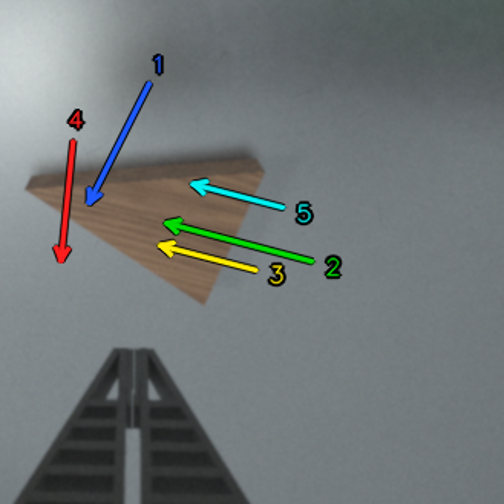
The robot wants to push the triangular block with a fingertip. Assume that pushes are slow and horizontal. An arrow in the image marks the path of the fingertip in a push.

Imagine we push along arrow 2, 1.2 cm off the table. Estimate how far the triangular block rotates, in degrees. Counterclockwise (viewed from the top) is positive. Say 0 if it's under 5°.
0

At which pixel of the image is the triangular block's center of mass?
(164, 218)

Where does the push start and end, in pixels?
From (312, 261) to (166, 223)
